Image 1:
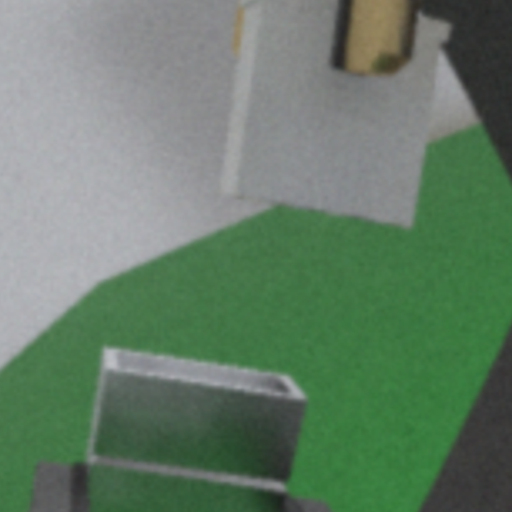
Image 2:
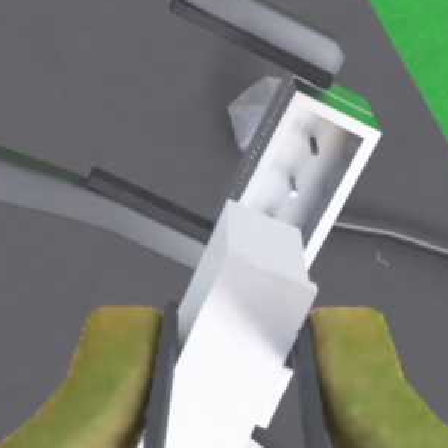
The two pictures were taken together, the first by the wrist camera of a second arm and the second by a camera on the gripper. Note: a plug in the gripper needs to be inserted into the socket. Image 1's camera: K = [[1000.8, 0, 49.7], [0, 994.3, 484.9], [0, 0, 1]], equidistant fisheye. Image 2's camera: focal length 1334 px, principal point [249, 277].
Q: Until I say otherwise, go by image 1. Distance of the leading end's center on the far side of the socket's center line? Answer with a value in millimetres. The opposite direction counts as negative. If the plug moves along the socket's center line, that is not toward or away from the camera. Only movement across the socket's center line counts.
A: -3
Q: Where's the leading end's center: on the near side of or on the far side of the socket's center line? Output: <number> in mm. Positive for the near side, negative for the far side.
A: +3
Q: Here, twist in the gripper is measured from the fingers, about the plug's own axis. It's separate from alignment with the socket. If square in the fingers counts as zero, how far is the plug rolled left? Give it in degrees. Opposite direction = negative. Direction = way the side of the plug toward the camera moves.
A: +23
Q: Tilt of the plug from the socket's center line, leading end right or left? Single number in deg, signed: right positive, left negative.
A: +1
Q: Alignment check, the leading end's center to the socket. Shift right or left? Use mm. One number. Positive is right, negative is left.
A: -10
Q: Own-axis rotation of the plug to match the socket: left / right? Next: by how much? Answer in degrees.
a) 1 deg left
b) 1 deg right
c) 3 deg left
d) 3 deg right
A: c
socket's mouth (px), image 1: [202, 372]
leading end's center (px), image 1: [314, 209]
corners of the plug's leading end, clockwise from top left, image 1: [219, 193], [386, 221], [411, 229], [234, 198]
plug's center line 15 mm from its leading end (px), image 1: [334, 83]
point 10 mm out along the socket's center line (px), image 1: [217, 293]
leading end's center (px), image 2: [225, 298]
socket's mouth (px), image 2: [293, 197]
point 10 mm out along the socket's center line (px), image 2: [296, 219]
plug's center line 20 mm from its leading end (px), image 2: [224, 362]
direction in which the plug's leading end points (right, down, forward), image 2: [-0.01, -0.29, 0.96]
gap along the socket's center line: 22 mm
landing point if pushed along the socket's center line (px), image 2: [228, 241]
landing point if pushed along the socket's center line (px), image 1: [279, 393]
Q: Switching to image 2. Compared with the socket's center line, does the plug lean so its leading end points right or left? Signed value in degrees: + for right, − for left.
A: -1
